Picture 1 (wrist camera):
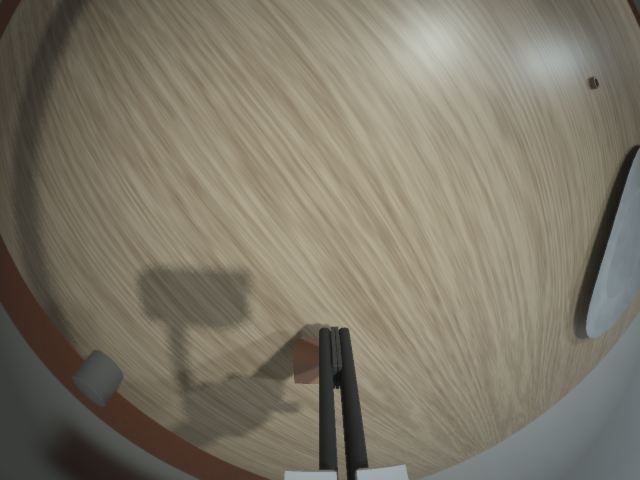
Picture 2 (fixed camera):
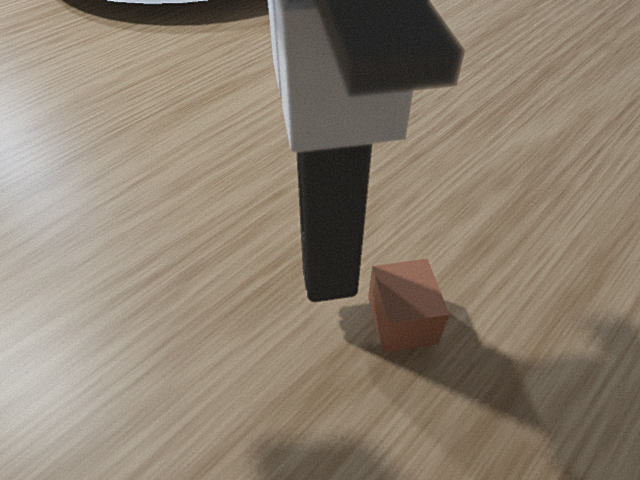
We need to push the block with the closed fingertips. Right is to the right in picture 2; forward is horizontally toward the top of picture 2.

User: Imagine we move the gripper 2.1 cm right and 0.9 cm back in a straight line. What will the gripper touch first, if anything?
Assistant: The block
